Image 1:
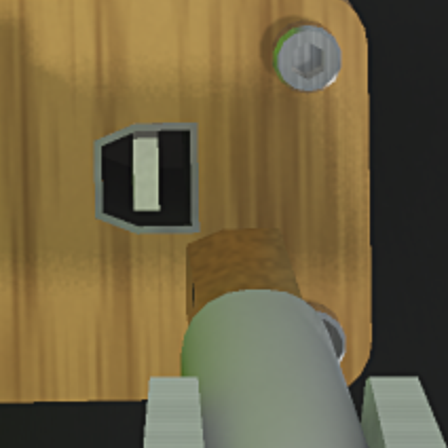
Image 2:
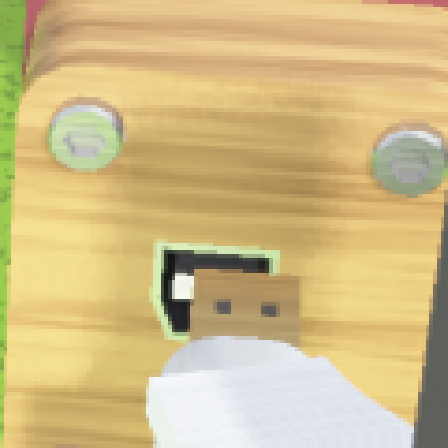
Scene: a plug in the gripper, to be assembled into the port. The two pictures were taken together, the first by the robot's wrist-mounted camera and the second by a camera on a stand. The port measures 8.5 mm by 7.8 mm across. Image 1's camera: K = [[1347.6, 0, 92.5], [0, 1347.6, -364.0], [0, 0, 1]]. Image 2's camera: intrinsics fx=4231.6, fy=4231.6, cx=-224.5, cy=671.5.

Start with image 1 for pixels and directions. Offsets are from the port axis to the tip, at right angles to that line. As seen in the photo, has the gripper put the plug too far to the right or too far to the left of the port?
It has put it too far to the right.
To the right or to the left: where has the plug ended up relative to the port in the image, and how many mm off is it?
To the right, 6 mm
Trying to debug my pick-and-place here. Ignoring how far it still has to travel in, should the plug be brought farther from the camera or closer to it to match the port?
Closer
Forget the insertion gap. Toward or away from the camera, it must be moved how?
Toward the camera
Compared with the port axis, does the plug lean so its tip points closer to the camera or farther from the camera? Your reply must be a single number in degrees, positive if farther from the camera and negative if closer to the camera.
-2
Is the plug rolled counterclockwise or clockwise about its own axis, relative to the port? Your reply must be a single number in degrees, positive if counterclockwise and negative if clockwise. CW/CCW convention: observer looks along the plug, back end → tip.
-1
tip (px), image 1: [232, 276]
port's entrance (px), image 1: [146, 178]
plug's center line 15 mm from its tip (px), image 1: [261, 396]
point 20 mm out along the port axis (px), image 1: [157, 297]
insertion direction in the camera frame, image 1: [0.00, -0.03, 1.00]
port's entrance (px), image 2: [213, 294]
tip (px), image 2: [243, 311]
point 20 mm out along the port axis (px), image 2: [196, 434]
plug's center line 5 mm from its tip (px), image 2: [242, 345]
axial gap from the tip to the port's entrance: 12 mm
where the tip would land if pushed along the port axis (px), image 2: [252, 229]
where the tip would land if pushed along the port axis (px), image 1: [217, 206]
